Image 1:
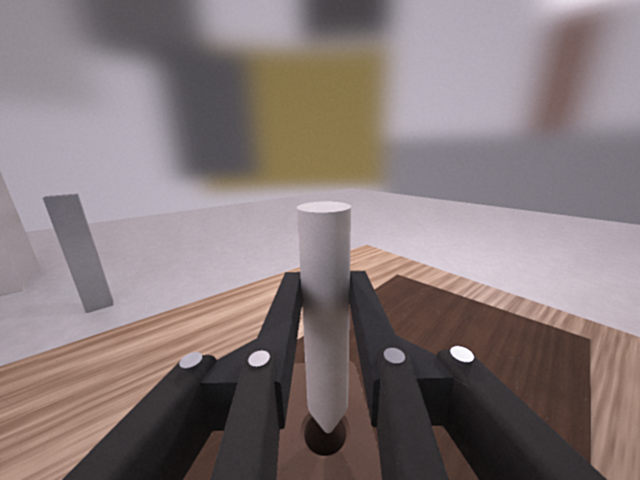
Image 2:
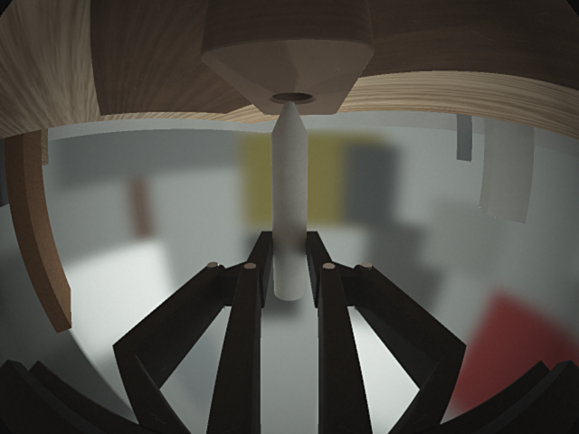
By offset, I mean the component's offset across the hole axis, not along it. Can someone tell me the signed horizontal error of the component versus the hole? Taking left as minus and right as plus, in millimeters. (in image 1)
+1.6 mm
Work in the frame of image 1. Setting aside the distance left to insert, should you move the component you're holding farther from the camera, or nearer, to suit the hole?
Farther
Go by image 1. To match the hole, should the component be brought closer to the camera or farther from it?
Farther
